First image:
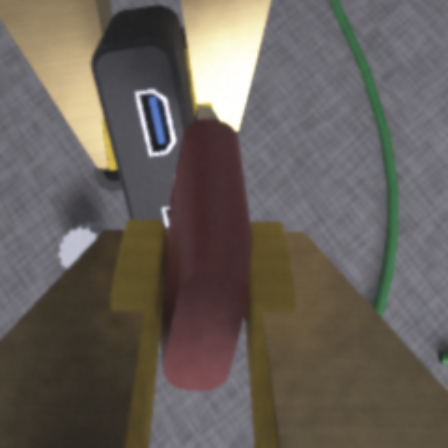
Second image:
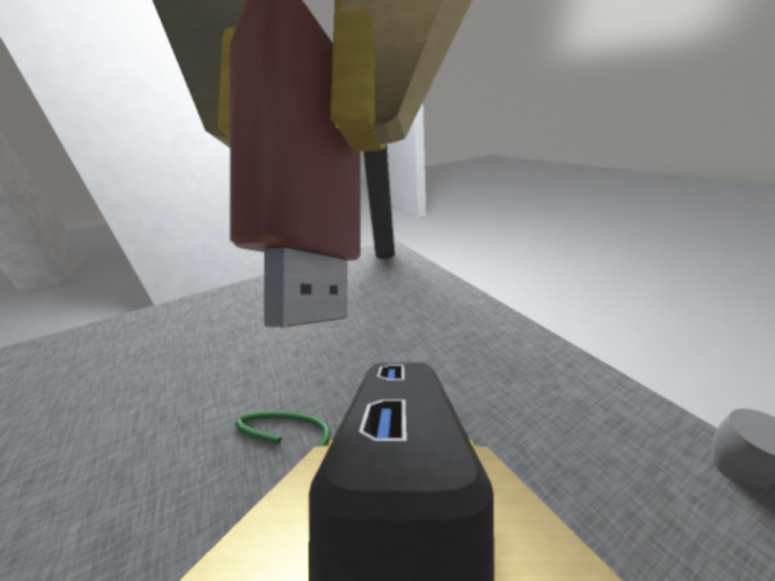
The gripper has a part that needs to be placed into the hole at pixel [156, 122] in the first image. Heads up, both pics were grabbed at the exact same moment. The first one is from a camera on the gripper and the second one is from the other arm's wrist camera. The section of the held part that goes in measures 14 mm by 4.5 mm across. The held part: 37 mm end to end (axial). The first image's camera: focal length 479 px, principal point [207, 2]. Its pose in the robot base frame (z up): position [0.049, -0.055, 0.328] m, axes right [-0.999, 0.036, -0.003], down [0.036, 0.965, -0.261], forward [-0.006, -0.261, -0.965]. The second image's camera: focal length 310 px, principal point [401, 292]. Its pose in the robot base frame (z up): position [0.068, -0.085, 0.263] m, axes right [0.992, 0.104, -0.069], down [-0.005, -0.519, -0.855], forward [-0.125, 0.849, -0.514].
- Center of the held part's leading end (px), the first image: [203, 140]
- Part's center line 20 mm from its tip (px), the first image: [203, 221]
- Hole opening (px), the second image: [384, 416]
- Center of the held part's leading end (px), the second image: [306, 322]
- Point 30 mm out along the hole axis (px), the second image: [385, 206]
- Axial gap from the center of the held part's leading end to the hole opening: 0.0136 m
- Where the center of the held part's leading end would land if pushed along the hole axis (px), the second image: [305, 426]
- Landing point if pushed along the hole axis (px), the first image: [202, 101]

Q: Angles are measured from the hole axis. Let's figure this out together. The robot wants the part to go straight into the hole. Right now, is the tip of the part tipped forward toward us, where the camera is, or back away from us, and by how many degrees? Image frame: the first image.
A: Back away from us, 2 degrees.

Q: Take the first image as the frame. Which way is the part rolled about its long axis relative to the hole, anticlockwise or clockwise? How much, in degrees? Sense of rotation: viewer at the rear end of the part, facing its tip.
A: 19° clockwise

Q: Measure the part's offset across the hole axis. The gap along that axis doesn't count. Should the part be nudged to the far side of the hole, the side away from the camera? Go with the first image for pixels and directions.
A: Yes

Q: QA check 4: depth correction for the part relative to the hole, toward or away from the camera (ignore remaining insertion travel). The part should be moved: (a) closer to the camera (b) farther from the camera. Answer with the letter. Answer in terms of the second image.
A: b

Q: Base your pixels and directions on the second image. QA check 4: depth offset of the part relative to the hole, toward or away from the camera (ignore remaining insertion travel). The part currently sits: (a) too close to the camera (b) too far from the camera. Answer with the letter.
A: a
